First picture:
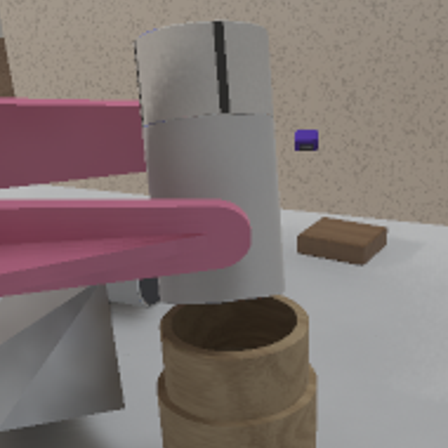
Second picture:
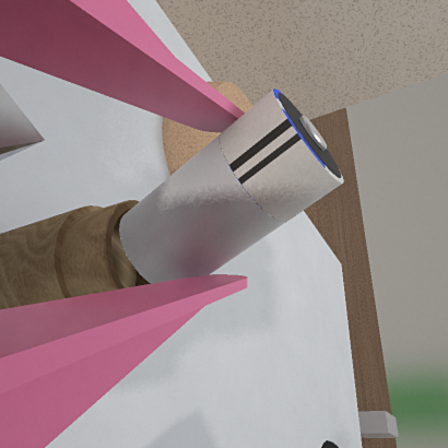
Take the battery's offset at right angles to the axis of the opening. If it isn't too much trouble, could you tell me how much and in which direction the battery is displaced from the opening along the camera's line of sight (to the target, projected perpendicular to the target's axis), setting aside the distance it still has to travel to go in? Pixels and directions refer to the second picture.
2.1 mm toward the camera
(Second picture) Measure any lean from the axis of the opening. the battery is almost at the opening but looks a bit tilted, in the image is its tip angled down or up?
its tip is angled down.
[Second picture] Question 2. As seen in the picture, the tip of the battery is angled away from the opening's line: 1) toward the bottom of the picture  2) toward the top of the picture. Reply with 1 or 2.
1
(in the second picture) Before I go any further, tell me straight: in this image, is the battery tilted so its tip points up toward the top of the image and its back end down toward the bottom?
No
